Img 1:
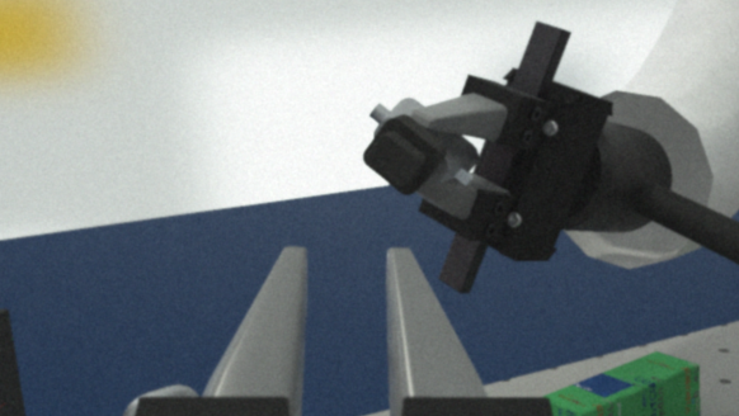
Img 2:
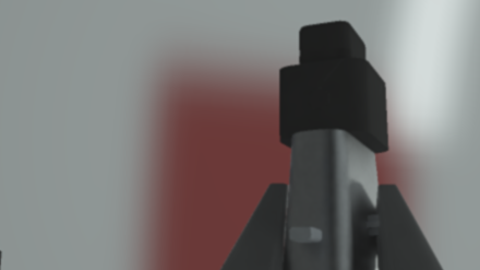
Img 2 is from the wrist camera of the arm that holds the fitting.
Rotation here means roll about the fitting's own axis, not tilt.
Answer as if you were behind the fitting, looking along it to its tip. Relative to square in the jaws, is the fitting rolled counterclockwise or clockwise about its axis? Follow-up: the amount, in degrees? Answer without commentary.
counterclockwise, 18 degrees
